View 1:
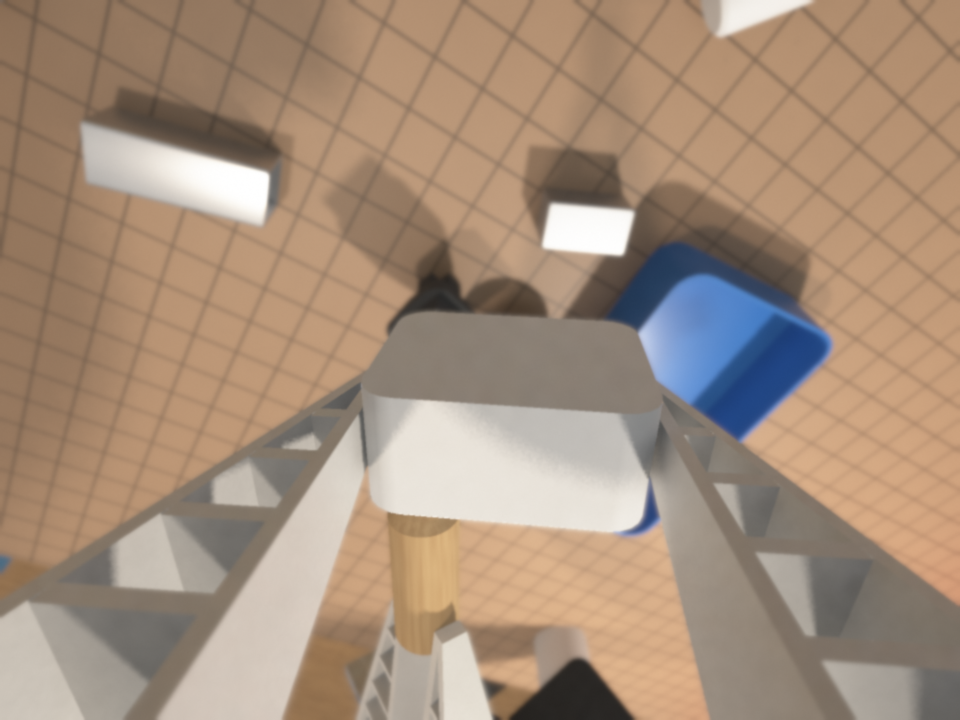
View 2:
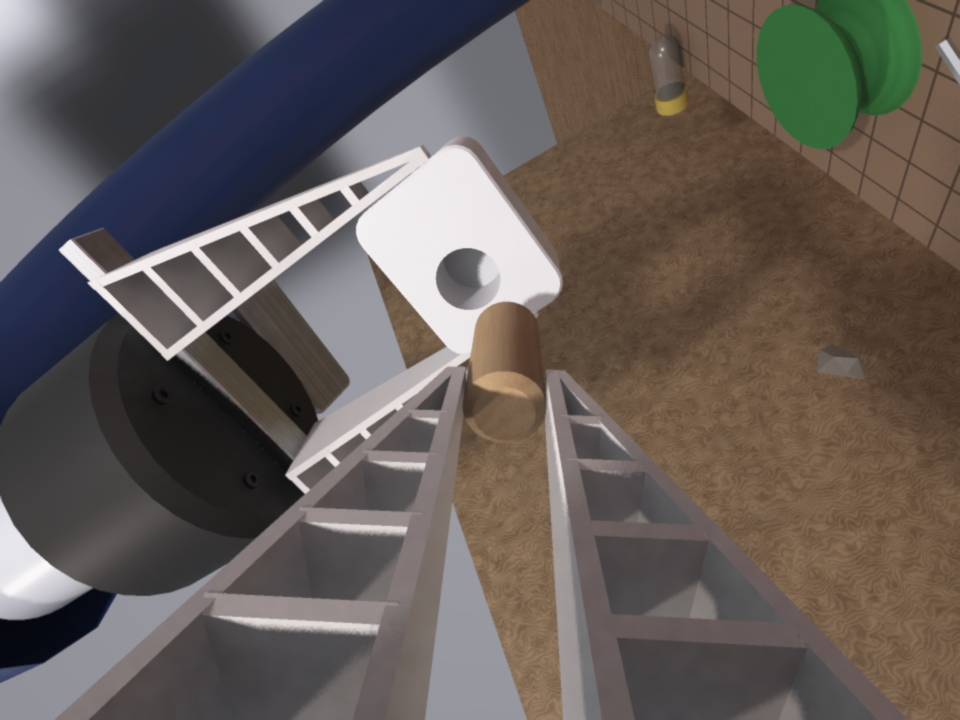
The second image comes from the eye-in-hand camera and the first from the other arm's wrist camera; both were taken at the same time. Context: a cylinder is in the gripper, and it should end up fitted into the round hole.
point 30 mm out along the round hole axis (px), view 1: (476, 581)
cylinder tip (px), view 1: (423, 504)
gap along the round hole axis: 14.1 mm
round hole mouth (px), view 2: (467, 279)
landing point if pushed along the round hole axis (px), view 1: (421, 446)
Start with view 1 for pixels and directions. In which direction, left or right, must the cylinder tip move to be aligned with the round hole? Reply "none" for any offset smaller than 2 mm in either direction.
right
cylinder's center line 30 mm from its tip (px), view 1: (426, 608)
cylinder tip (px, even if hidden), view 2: (506, 328)
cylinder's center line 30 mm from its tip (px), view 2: (504, 392)
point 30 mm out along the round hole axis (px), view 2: (457, 326)
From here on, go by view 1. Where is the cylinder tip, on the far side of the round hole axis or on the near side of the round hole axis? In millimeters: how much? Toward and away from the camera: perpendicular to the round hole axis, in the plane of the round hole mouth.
far side, 5.7 mm
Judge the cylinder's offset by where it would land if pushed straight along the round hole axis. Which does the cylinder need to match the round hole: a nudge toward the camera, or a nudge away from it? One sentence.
It needs a nudge toward the camera.
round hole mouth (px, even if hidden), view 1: (479, 462)
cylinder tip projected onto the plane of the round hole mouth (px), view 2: (507, 306)
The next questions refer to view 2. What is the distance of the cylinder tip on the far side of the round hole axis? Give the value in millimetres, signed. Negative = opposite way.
5.8
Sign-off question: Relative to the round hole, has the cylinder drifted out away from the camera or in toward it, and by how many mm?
Out away from the camera, 5.8 mm
